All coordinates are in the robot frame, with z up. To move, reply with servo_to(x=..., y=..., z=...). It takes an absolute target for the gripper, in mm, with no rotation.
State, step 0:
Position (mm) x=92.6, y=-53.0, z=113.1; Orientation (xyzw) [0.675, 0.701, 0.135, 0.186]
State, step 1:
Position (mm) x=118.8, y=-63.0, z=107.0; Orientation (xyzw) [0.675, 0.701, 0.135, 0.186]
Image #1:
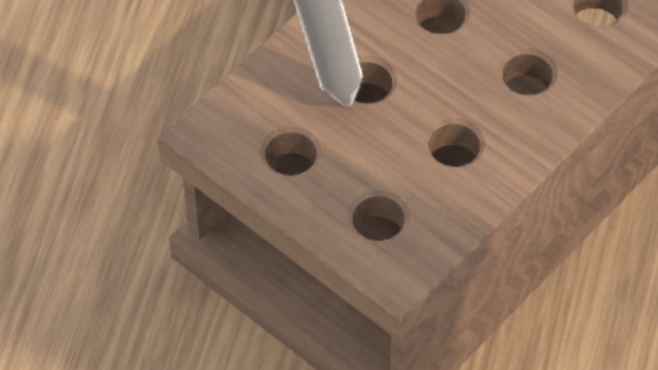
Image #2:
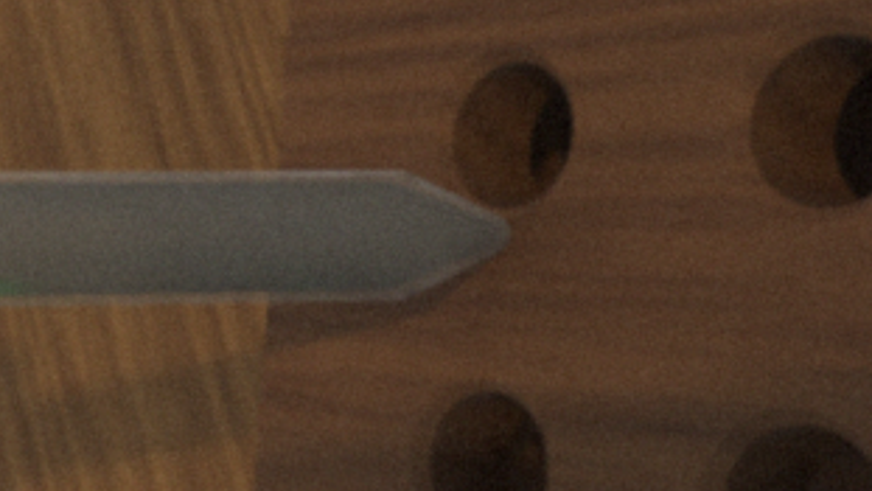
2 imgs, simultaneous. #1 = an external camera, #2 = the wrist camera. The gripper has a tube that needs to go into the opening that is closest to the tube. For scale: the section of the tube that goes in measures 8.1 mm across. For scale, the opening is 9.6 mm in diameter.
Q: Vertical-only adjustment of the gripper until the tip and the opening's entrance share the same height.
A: servo_to(x=118.8, y=-63.0, z=106.7)
